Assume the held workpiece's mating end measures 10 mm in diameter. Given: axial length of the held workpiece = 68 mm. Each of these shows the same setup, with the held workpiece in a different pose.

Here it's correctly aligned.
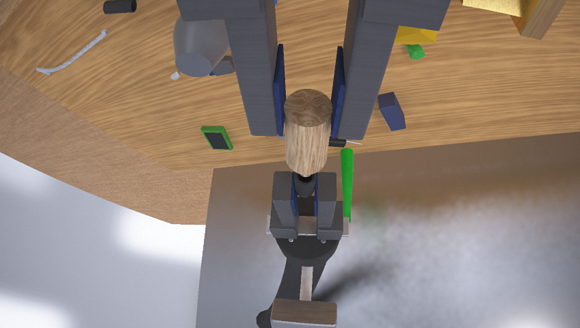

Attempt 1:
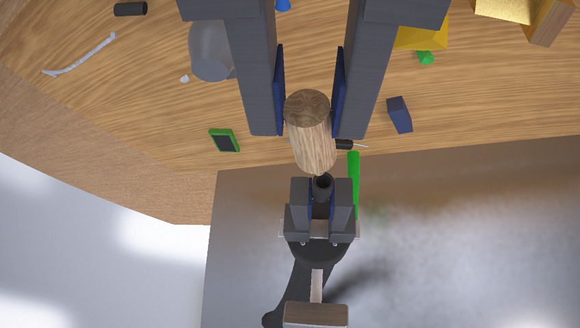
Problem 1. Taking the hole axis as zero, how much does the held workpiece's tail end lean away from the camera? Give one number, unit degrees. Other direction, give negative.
-2
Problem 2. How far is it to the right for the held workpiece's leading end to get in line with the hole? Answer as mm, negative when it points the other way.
+4.5
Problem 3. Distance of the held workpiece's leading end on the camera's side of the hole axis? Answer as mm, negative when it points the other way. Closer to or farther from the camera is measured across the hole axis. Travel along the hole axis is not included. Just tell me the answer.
-2.3
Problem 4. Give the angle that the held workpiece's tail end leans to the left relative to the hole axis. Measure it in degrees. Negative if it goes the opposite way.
+8
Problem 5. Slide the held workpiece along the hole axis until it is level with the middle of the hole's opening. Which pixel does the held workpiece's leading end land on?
[317, 177]

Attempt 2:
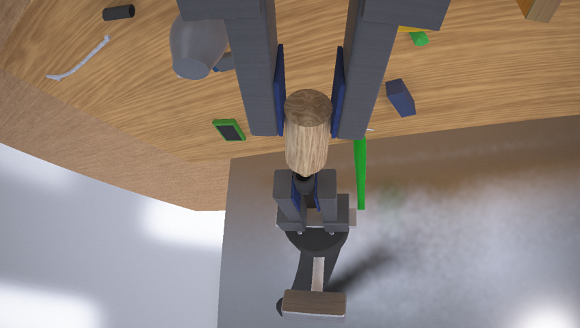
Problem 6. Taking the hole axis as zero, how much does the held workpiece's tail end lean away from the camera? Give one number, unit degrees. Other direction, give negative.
+3
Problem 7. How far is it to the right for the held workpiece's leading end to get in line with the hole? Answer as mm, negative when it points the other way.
-1.9
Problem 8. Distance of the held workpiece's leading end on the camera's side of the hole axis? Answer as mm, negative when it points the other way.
+1.3
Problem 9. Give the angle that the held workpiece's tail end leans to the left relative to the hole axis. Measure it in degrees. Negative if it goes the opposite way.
-5
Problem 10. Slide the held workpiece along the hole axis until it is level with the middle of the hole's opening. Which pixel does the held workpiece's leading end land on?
[306, 175]

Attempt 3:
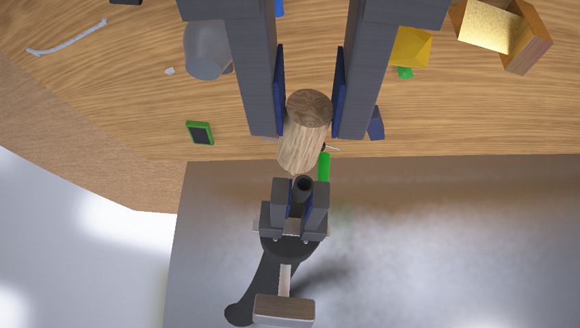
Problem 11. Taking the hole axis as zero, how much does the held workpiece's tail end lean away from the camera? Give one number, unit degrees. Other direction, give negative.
0
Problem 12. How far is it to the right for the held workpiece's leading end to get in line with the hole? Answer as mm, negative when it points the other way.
+10.9
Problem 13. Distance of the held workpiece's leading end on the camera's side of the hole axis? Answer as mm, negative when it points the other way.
+4.5
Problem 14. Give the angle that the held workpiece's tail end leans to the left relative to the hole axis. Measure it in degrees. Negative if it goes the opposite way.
0
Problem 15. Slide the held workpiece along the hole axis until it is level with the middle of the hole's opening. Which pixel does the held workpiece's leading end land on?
[288, 184]

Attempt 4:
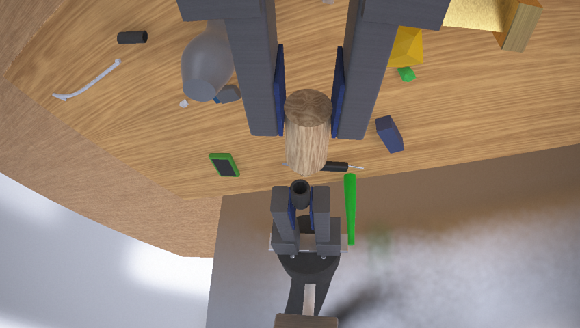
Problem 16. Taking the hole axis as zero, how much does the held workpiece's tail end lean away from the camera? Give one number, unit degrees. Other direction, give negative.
-6
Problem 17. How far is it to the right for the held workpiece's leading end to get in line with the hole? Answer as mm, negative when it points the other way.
-4.5
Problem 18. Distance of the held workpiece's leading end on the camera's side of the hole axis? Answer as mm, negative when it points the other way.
+2.5
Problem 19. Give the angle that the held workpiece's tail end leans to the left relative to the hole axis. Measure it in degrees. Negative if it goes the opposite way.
-2
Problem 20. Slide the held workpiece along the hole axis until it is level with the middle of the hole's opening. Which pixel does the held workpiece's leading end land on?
[306, 190]

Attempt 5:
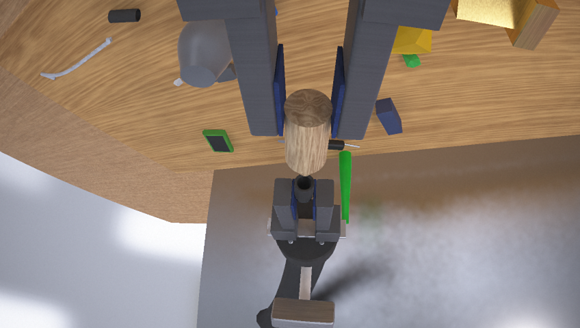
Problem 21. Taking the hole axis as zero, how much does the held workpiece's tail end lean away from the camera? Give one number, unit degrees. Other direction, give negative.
0
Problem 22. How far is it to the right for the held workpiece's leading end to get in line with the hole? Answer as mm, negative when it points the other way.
0.0
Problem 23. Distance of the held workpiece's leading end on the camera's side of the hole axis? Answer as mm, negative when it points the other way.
0.0
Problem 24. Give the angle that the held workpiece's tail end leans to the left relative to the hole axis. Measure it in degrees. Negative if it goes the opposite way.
0
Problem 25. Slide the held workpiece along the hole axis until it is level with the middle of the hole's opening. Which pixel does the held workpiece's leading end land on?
[304, 182]

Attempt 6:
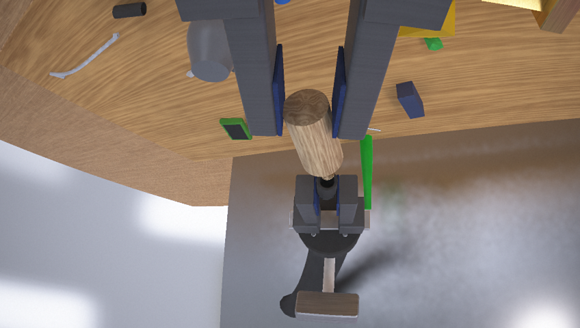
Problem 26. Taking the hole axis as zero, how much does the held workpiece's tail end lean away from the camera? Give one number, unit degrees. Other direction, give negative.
+6
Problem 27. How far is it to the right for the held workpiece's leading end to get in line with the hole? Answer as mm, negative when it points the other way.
0.0
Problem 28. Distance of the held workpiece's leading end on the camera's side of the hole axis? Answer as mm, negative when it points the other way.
0.0
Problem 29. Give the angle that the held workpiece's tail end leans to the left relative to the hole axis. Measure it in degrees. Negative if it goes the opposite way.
+10
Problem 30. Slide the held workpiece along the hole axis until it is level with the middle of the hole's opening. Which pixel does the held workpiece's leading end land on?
[327, 180]

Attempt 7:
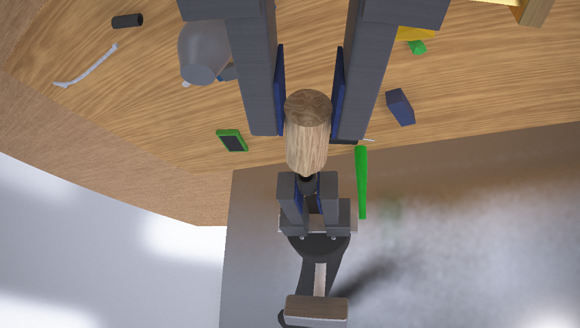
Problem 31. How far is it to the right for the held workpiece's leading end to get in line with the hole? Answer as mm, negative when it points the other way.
-0.2
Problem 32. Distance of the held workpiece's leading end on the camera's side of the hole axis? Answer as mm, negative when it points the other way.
+4.0
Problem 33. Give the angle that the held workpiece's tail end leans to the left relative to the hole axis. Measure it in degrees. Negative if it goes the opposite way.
-5
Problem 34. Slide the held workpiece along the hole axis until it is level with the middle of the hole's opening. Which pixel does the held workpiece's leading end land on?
[306, 179]
